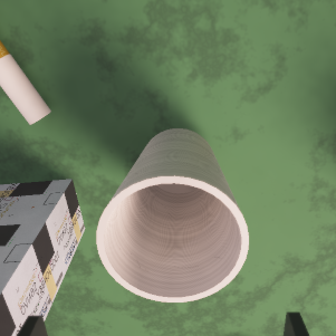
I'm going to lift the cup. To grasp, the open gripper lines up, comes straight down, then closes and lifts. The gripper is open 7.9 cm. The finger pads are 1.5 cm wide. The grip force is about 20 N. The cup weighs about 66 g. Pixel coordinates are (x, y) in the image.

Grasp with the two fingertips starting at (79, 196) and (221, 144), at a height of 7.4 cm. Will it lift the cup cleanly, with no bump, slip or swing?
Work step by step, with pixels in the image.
Way in: clear.
The fingers overlap it by 2.7 cm from their tips.
They meet a corner or a slope.
That's too steep for friction to hold.
Answer: No.
